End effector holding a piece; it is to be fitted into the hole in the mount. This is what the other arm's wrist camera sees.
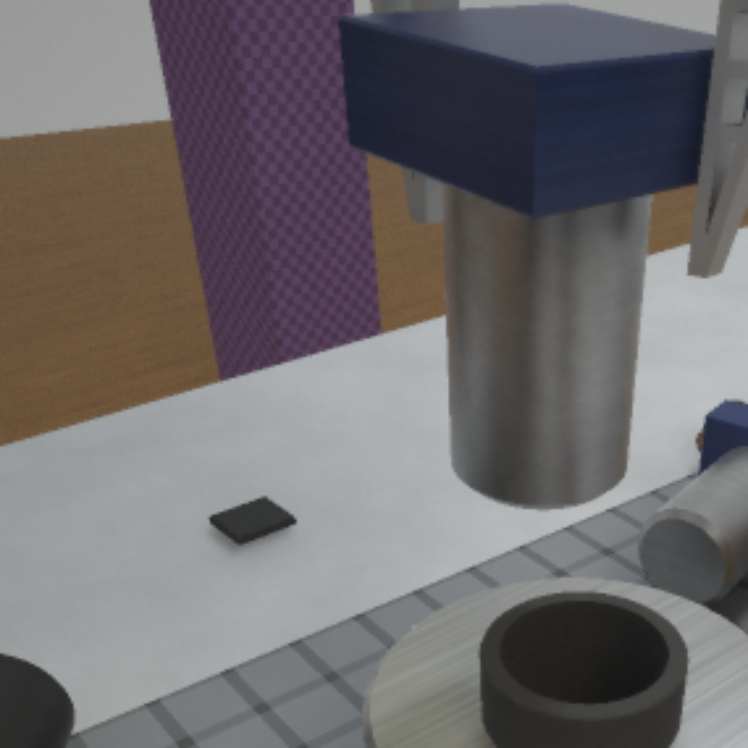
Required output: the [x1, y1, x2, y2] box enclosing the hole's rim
[499, 600, 668, 704]

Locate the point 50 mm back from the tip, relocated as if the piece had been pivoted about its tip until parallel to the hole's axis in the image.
[543, 144]

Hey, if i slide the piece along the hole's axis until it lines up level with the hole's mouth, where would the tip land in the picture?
[537, 607]

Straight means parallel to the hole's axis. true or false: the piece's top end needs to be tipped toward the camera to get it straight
false

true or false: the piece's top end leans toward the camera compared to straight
true

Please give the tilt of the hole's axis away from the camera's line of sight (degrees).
53°

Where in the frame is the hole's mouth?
[584, 648]

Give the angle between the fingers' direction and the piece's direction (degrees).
8°

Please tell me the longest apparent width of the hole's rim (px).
169 px

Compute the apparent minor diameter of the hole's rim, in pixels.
102 px

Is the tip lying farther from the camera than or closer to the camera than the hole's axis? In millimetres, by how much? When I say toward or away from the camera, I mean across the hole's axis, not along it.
farther, 12.1 mm

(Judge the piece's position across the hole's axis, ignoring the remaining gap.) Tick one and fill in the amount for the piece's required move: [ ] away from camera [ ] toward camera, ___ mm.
Toward camera, 12.1 mm

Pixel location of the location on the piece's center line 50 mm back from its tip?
[548, 148]

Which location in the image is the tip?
[539, 470]

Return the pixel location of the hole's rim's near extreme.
[584, 704]

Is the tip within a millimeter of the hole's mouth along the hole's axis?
no

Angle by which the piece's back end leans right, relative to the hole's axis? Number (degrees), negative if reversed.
1

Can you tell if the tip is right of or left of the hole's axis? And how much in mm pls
left, 8.7 mm

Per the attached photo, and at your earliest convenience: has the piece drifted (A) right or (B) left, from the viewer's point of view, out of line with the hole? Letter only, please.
B
